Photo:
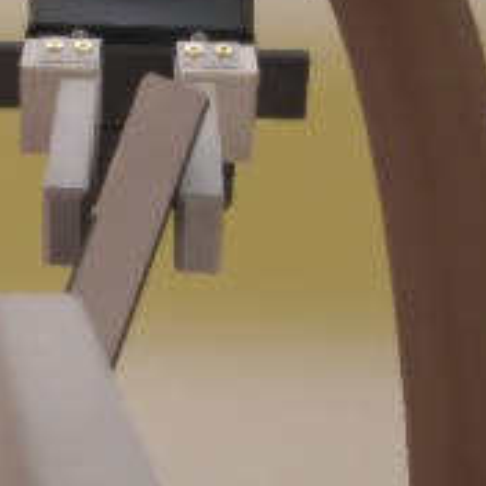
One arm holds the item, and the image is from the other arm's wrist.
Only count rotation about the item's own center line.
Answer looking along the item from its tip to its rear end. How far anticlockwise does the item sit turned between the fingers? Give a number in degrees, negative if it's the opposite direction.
-18
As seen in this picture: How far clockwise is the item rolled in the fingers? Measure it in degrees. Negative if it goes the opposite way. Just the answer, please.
18
